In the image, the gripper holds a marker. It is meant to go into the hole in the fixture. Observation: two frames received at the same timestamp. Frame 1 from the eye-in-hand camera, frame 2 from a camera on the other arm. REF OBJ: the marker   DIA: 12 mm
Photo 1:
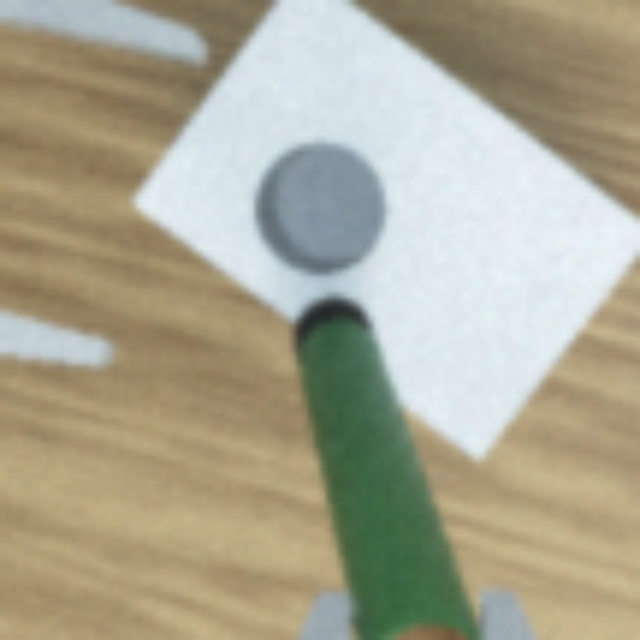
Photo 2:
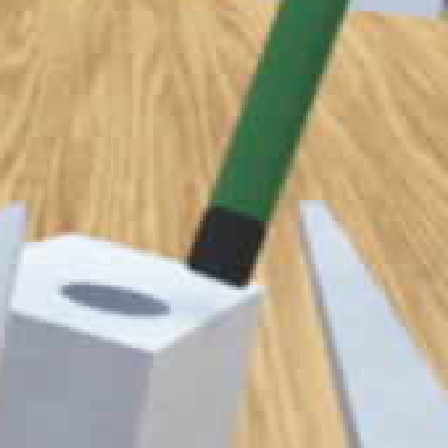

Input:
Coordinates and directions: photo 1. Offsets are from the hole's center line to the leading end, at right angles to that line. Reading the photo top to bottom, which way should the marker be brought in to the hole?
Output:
Toward the top
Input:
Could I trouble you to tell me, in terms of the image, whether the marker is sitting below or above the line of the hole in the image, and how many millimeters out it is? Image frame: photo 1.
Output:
Below, 18 mm
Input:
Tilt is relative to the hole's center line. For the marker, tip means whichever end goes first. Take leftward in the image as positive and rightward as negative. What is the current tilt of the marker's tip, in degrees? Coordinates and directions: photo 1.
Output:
9°
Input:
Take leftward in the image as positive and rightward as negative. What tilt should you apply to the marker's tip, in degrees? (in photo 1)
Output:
-9°
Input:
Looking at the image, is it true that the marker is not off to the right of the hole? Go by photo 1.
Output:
No
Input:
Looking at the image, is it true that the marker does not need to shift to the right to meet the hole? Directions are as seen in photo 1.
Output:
Yes
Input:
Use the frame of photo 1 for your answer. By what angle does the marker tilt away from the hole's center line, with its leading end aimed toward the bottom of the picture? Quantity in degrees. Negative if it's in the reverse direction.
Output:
-12
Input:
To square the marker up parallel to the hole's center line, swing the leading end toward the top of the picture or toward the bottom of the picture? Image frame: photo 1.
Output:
Down
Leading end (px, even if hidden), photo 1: [332, 333]
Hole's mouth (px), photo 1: [320, 208]
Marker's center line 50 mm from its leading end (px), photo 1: [368, 461]
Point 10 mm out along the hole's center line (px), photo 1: [315, 210]
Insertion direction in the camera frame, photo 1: [0.05, -0.25, 0.97]
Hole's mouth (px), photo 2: [114, 299]
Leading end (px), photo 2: [214, 280]
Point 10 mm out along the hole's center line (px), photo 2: [125, 243]
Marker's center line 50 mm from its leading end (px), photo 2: [309, 17]
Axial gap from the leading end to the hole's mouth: 5 mm
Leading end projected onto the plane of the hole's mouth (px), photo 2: [209, 307]
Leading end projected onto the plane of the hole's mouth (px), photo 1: [334, 330]
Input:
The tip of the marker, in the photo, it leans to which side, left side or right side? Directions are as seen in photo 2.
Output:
left
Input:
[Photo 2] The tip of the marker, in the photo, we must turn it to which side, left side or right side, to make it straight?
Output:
right
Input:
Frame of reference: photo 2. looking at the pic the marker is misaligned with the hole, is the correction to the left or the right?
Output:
to the left
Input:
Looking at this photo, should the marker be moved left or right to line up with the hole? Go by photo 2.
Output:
It should be moved left.
